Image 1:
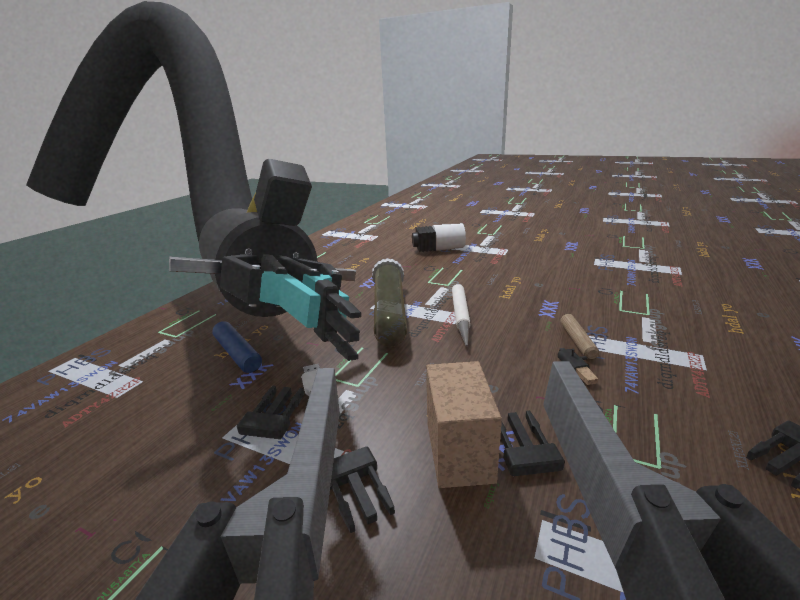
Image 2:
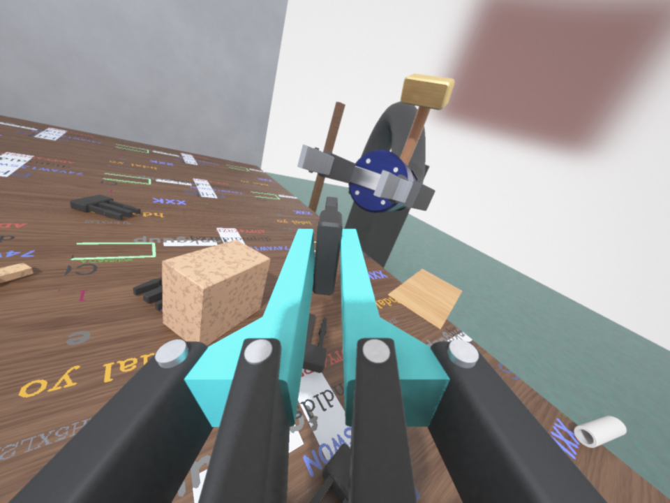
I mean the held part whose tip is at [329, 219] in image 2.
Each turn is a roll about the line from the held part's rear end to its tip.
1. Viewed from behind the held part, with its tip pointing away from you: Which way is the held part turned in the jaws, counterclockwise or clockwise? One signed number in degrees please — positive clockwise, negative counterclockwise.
6

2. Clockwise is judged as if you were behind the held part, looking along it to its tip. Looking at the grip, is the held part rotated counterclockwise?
No

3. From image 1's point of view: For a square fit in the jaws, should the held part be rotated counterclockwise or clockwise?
Clockwise
